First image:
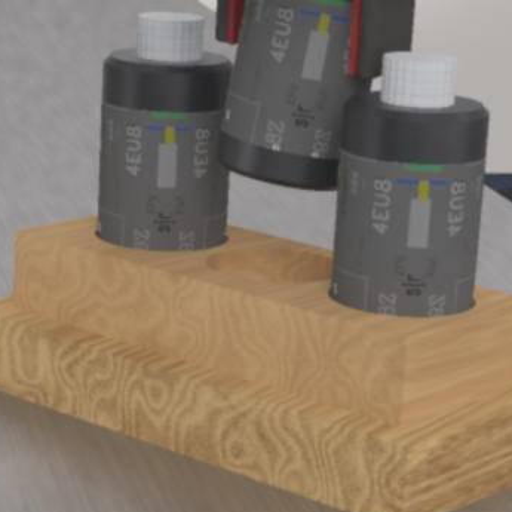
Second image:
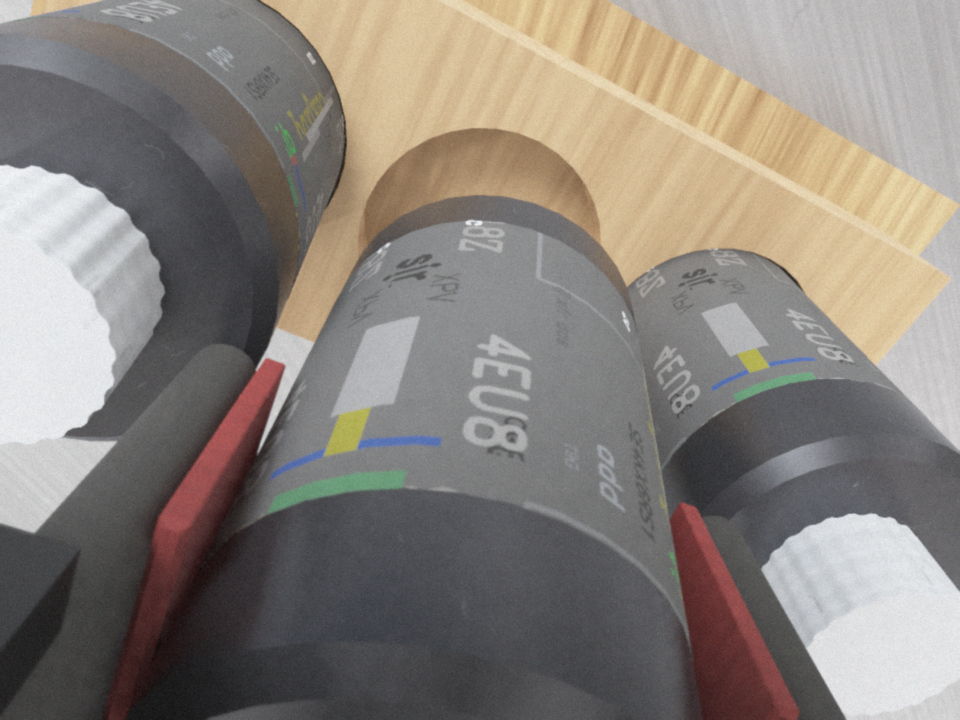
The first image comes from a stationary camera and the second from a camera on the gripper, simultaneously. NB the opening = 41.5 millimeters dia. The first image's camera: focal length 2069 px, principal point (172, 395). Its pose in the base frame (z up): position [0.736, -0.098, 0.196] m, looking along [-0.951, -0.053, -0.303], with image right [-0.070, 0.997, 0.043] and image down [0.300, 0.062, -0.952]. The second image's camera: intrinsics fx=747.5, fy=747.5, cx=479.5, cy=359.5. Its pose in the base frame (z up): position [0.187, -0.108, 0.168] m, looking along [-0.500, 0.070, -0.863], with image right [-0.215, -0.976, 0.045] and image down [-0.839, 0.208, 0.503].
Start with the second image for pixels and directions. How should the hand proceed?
Swing the held bottle's rear end 8° to the right and 2° nearer to the camera, pivoting on its leading end. Then slide it straight in.
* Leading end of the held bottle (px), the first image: (282, 175)
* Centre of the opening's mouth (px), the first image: (275, 265)
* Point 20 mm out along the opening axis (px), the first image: (279, 198)
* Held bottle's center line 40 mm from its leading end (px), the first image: (309, 39)
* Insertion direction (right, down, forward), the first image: [-0.04, 0.95, 0.30]
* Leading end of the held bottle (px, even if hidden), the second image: (487, 326)
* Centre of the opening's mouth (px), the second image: (480, 251)
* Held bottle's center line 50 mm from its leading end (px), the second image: (440, 630)
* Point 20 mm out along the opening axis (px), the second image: (486, 302)
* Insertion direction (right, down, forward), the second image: [-0.05, -0.50, 0.86]
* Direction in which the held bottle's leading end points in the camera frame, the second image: [0.09, -0.55, 0.83]
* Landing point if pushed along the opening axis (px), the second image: (478, 253)
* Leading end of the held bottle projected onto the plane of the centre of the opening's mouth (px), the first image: (276, 264)
